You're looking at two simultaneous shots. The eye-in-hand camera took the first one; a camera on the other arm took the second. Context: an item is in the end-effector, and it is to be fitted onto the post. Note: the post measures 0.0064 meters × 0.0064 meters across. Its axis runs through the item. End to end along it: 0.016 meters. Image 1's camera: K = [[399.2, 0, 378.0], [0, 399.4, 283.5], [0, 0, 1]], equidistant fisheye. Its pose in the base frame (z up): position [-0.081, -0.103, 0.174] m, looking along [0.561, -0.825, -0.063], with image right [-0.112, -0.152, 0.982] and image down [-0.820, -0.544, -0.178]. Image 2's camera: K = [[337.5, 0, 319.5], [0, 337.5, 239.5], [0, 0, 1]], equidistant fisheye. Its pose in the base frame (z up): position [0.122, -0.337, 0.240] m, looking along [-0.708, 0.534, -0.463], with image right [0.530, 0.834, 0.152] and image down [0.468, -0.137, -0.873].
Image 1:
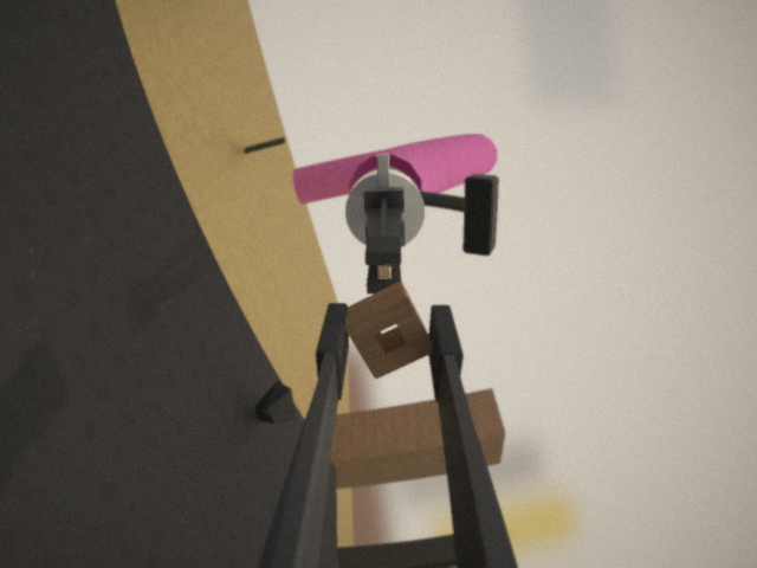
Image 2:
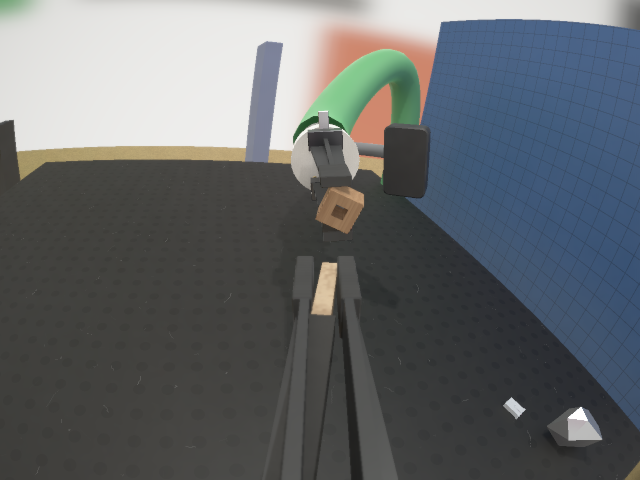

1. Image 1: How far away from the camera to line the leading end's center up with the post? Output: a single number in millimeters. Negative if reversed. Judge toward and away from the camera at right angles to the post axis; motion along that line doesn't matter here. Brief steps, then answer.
Image 1: leading end at (386, 320), post at (384, 273)
Image 2: leading end at (339, 212), post at (330, 268)
Let g be the gap along the axis, d the offset away from image 1's camera, and s the offset to the right in image 1
s ≈ 1.5 mm
In image 1 it looks 16.0 mm out along the axis: 0.27 g + 0.96 d - 0.01 s = 16.0
In image 2 it looks 32.2 mm out along the axis: 0.52 g - 0.15 d + 0.84 s = 32.2
Solving: g = 59.5 mm, d = 0.0 mm
=> 0.0

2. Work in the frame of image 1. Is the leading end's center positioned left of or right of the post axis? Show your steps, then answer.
Leading end at (386, 320), post at (384, 273)
Gap along the axis ≈ 59.7 mm
Pushed straight on, it lands at (387, 273)
Its miss has a component of 3.0 px right
Scale that way ≈ 2.06 px/mm
Offset = 3.0 / 2.06 = 1.5 mm
=> right

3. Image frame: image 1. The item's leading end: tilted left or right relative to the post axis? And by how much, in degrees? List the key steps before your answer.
Leading end at (386, 320)
10 mm back along its center line: (389, 331)
If it were straight, that would be at (386, 331)
The difference has a component of 2.3 px right
At about 3.13 px/mm, that's 2.3 / 3.13 = 0.7 mm
Its rear end leans asin(0.7 / 10) = 4° that way, so its leading end points left
=> left, 4°

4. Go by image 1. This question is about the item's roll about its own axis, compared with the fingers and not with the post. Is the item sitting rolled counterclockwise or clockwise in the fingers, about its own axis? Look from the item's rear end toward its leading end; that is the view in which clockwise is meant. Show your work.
Across its leading end, its midline runs from (359, 333) to (414, 306)
Square in the fingers, that would run from (355, 320) to (417, 319)
So it's rolled about 27° counterclockwise
=> counterclockwise

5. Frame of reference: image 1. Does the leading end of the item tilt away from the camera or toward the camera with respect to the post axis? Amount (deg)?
0°

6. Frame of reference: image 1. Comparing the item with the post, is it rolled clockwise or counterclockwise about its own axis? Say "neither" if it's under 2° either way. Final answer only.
counterclockwise

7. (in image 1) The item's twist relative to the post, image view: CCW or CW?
CCW
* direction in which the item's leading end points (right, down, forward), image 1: [-0.05, -0.30, 0.95]
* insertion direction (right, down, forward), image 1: [0.02, -0.30, 0.96]
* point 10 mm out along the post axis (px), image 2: (332, 256)
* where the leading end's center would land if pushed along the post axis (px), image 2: (330, 265)

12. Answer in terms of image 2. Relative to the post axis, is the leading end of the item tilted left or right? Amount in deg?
right, 1°
